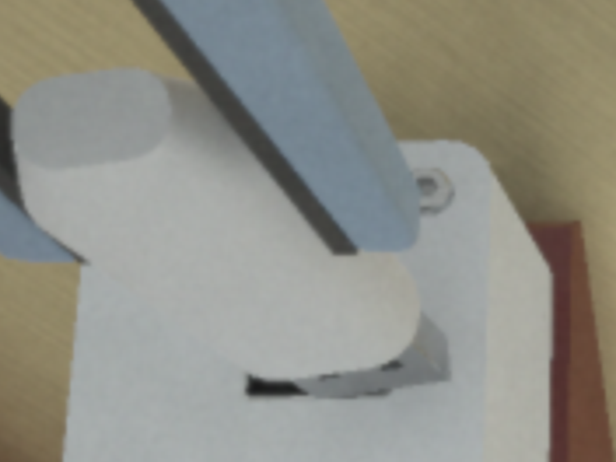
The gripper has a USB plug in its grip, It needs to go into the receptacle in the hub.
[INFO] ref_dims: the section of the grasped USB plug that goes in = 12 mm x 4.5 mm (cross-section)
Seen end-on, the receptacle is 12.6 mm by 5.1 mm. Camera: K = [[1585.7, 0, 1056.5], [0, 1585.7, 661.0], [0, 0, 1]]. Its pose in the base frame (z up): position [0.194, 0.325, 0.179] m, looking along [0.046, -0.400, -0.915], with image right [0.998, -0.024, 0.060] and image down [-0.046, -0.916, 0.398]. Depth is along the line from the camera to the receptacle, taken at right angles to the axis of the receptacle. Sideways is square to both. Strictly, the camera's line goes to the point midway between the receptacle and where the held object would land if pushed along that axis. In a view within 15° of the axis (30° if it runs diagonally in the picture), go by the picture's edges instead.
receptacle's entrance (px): (318, 369)
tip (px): (381, 367)
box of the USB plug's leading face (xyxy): [311, 333, 452, 401]
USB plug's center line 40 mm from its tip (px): (138, 158)
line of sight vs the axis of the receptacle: 32°
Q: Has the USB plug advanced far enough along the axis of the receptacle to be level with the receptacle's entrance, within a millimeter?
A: yes
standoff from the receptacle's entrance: 0.7 mm
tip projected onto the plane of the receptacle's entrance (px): (385, 370)
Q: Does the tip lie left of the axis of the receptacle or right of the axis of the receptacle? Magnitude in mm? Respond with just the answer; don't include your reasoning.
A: right, 4.1 mm
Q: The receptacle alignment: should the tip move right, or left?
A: left
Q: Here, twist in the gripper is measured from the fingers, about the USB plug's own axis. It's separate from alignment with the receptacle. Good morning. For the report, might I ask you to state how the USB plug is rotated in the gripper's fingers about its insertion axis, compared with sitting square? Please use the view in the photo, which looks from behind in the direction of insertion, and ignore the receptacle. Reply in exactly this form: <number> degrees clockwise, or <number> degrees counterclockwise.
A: 6 degrees counterclockwise
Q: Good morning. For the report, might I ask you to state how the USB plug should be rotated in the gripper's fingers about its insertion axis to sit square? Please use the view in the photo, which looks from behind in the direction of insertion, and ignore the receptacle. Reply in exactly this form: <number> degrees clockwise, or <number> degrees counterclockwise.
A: 6 degrees clockwise
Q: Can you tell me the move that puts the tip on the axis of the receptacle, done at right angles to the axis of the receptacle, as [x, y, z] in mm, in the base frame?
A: [-5.8, 0.3, -0.2]
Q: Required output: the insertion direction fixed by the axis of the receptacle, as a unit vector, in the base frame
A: [0.00, -0.60, -0.80]
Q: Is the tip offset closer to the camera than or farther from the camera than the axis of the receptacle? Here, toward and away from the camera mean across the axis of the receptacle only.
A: closer
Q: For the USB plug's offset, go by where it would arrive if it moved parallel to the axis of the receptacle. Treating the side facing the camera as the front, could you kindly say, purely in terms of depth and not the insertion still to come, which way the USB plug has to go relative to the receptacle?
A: Toward the back
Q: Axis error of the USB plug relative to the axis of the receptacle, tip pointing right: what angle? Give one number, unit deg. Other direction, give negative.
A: 3
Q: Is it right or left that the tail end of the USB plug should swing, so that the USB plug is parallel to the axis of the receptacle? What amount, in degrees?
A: right, 3°
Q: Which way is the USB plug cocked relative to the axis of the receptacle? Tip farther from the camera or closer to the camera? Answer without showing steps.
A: farther
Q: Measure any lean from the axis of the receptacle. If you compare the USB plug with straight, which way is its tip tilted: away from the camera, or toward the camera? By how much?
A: Away from the camera, 3 degrees
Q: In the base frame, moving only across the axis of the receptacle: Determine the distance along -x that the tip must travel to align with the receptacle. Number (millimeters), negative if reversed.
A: 5.8
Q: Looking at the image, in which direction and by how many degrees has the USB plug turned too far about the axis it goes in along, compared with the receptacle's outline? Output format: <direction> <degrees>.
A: counterclockwise 6
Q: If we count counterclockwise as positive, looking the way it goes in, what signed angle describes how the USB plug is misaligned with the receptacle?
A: 6°
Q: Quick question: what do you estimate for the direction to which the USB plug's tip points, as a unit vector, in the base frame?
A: [0.01, -0.53, -0.85]
